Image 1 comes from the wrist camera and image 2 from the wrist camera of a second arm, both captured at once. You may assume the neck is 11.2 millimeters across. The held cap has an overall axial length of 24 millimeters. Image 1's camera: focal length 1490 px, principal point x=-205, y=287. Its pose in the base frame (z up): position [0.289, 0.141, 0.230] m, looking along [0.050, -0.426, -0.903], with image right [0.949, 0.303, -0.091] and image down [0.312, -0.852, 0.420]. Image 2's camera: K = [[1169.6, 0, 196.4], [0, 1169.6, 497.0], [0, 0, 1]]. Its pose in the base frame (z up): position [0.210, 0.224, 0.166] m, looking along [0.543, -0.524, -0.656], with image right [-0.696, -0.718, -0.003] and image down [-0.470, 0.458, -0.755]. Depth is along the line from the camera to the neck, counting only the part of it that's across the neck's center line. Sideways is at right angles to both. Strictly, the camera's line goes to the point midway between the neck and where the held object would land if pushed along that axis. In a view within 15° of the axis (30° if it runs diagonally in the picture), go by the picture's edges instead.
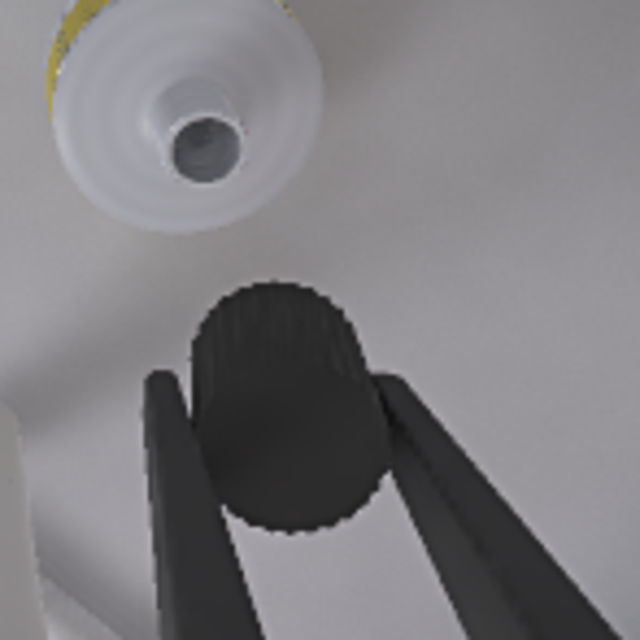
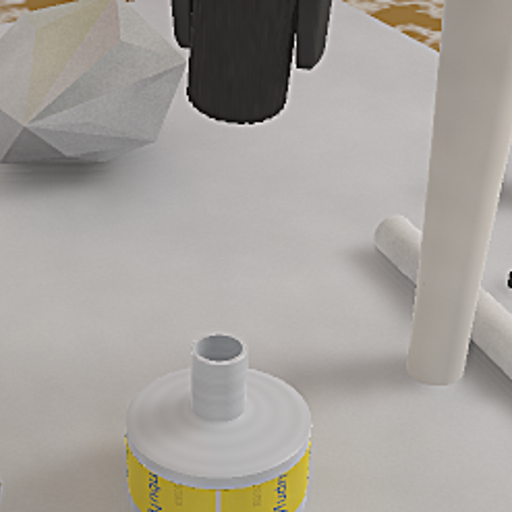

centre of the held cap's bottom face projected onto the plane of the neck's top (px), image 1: x=203, y=193
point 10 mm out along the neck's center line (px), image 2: x=219, y=303
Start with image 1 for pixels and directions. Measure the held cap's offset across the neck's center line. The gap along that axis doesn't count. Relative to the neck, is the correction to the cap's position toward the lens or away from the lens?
Toward the lens
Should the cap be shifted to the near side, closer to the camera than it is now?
Yes
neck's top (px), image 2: x=219, y=348
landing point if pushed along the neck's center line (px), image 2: x=231, y=332
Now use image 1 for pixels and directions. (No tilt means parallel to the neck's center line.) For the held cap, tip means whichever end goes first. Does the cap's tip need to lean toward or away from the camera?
It needs to lean toward the camera.
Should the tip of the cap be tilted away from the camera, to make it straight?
No
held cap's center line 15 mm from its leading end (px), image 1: x=284, y=411
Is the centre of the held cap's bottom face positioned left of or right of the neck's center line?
left
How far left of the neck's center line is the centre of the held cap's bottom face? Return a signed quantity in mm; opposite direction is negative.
+2.6
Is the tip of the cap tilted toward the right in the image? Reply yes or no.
yes
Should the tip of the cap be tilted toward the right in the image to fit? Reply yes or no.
no
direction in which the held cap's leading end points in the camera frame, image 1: [0.23, -0.30, 0.93]
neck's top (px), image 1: x=206, y=150
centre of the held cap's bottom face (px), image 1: x=274, y=358
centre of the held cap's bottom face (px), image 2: x=236, y=95
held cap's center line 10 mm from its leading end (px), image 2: x=242, y=41
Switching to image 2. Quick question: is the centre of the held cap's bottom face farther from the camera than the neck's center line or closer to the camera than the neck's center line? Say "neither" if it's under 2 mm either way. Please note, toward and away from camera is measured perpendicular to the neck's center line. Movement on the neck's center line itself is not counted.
farther
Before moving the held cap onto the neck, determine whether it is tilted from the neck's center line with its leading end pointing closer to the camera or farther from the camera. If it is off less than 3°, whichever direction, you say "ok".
farther
